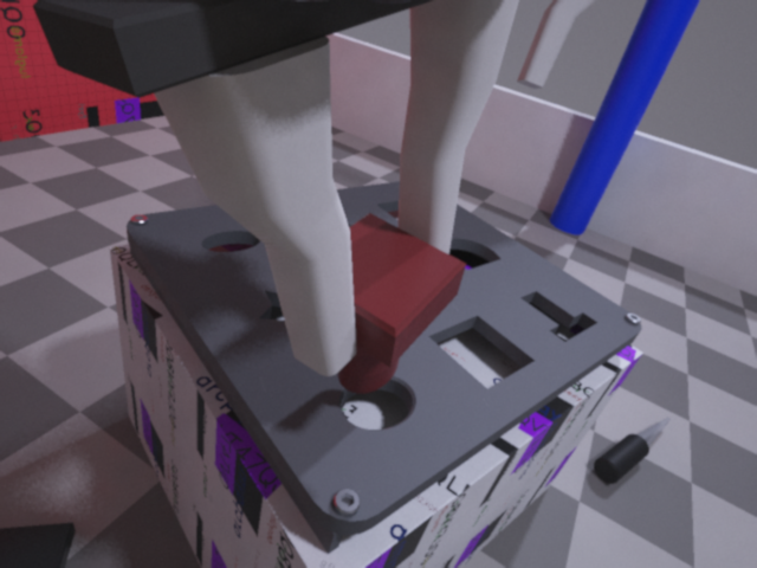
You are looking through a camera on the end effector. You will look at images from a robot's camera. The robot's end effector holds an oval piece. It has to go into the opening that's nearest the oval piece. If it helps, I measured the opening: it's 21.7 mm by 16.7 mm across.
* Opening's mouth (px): (378, 400)
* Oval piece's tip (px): (368, 365)
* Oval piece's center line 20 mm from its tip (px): (374, 315)
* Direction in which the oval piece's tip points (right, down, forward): [-0.09, 0.70, 0.71]
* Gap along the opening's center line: 10 mm
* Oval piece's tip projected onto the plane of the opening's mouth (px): (361, 391)
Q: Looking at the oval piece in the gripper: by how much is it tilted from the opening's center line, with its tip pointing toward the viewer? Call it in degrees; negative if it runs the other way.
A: -12
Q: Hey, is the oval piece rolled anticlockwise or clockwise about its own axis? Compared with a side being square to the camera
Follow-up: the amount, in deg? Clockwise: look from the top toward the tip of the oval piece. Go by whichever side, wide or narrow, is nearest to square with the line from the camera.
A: Clockwise, 32°
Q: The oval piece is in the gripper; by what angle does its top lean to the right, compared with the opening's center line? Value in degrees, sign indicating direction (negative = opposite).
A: -5
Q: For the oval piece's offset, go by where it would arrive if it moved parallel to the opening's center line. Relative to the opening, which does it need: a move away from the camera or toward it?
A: toward
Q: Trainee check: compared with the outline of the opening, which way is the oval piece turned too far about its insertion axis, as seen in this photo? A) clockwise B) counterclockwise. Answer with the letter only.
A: B
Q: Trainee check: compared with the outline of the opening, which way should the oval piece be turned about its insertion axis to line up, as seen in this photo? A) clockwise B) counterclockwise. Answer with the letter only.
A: A
